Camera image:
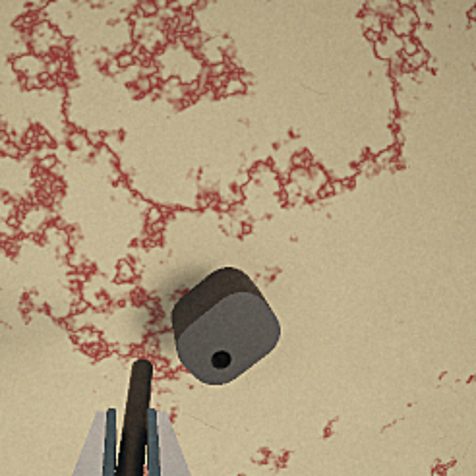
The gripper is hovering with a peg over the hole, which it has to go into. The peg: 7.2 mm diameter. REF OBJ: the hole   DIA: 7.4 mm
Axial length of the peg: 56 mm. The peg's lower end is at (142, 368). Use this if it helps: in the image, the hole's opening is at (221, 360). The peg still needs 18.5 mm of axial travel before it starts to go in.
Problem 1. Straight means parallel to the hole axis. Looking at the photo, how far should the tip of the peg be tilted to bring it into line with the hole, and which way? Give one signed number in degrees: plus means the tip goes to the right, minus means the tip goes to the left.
-6°
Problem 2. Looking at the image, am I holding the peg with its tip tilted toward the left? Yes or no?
No
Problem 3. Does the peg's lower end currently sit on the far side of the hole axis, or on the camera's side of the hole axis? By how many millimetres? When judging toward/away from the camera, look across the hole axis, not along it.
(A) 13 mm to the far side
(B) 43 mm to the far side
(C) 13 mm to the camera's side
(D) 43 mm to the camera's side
C
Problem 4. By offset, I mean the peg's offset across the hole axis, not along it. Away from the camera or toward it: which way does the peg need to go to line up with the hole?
away
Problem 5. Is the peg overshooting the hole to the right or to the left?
left
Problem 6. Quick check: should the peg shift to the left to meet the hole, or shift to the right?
It should shift to the right.
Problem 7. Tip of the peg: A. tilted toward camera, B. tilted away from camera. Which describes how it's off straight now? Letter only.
A
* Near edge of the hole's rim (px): (220, 351)
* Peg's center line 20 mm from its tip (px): (138, 404)
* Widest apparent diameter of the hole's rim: 20 px
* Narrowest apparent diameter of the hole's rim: 17 px
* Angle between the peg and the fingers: 7 deg
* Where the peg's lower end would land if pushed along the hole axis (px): (141, 343)
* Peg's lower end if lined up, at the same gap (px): (229, 385)
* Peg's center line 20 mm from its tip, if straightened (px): (143, 400)
